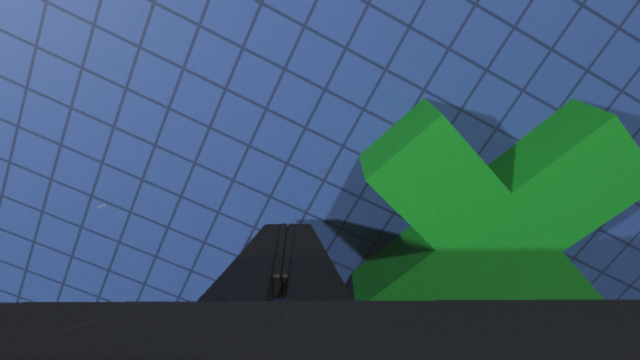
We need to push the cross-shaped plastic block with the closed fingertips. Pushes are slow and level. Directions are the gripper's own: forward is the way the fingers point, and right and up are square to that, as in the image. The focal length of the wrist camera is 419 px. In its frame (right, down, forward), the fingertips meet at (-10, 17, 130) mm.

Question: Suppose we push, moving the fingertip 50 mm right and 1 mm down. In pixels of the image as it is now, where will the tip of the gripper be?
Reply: (448, 235)

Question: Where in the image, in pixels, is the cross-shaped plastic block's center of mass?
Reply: (486, 233)

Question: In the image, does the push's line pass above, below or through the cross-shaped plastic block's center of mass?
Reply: Through it

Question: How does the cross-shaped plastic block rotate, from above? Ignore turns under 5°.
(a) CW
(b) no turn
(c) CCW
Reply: b

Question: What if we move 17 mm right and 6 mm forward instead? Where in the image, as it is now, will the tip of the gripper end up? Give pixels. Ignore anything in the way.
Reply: (342, 224)

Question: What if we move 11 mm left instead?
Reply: (252, 233)
